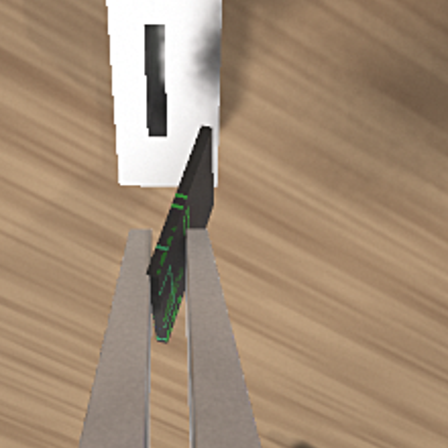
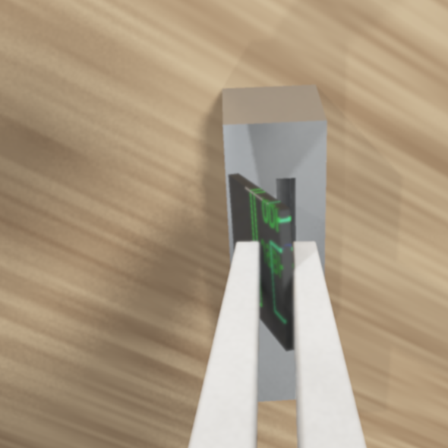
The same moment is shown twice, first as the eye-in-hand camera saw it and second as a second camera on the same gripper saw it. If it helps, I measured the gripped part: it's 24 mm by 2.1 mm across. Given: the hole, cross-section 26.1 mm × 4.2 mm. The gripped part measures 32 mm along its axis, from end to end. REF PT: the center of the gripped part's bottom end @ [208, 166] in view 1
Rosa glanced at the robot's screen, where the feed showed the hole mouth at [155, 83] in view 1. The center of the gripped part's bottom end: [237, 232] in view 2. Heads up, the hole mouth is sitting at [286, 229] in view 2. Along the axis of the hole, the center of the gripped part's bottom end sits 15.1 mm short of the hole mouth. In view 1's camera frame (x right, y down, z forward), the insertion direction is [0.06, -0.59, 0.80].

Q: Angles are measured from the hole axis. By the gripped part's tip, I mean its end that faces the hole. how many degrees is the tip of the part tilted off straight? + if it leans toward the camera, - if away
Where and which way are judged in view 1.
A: +17.3°

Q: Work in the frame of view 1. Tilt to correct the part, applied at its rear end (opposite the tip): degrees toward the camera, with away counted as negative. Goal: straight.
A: 17.3°

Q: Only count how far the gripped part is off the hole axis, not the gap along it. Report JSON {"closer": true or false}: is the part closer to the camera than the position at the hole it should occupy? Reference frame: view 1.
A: {"closer": false}

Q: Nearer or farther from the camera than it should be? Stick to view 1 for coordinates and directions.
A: farther

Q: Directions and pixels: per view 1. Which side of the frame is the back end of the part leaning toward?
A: Left

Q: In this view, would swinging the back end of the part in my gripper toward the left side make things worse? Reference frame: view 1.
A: Yes

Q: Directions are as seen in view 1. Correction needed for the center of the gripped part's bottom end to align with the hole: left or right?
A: Left

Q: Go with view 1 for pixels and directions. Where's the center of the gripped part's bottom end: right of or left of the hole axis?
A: Right
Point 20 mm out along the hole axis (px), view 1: [147, 139]
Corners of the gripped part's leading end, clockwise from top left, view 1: [201, 124], [212, 126], [214, 203], [204, 201]
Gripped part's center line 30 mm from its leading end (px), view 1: [160, 301]
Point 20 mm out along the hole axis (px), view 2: [294, 282]
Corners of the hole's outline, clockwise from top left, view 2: [276, 178], [295, 177], [296, 277], [278, 278]
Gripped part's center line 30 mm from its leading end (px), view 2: [284, 277]
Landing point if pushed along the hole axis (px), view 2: [235, 195]
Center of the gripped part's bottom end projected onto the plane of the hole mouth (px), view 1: [209, 123]

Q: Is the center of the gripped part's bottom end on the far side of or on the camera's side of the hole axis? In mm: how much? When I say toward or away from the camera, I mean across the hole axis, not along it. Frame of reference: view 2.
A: Camera's side, 10.0 mm

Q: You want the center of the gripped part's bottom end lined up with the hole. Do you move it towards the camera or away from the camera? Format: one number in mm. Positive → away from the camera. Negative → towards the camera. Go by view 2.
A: +10.0

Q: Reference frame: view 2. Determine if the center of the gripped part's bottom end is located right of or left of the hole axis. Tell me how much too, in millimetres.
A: Left, 10.3 mm

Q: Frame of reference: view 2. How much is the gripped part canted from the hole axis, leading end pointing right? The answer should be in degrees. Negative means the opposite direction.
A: -15.2

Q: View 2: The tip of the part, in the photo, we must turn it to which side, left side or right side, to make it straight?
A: right
